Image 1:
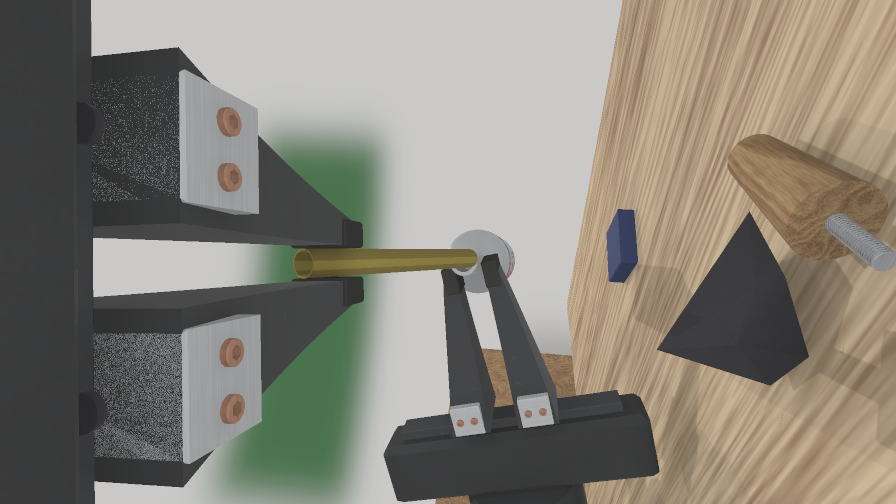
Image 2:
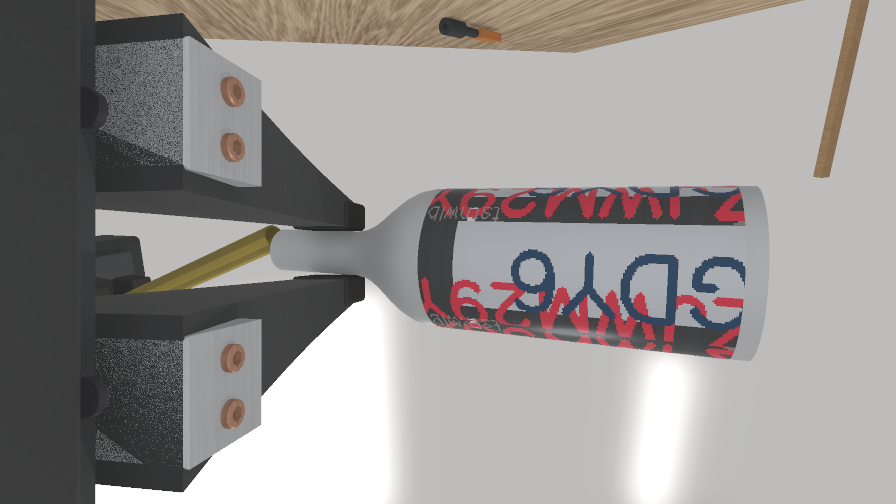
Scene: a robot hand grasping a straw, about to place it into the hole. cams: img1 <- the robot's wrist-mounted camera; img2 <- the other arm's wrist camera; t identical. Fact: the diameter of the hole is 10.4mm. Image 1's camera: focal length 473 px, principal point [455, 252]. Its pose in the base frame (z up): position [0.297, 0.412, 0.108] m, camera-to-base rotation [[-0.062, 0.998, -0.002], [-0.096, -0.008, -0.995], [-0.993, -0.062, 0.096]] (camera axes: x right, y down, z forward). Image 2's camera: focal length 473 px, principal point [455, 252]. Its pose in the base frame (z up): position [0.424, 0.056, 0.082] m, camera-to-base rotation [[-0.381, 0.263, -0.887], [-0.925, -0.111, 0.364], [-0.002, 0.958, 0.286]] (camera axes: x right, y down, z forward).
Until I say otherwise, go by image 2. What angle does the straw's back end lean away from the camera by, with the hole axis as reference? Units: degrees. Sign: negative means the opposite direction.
4
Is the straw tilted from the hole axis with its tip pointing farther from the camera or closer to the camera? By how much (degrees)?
closer, 4 degrees
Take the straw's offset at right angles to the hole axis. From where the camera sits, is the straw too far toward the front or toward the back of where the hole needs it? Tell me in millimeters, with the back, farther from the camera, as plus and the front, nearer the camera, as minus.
+1 mm
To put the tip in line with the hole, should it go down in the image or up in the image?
down
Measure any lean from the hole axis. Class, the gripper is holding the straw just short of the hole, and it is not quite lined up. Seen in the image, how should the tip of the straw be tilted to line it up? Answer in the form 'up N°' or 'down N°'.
down 20°
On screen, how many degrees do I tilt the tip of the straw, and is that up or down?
20°, down
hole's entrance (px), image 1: [463, 262]
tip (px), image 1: [469, 258]
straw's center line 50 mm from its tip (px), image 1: [411, 260]
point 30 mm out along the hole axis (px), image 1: [453, 262]
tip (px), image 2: [274, 237]
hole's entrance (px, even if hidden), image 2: [284, 249]
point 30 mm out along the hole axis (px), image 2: [221, 246]
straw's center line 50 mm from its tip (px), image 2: [187, 277]
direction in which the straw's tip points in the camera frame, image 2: [0.86, -0.30, -0.42]
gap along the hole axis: 5 mm
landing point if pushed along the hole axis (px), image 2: [286, 237]
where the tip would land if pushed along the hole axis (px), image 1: [470, 258]
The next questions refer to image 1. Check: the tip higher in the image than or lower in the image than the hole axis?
higher
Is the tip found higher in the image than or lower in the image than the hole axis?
higher
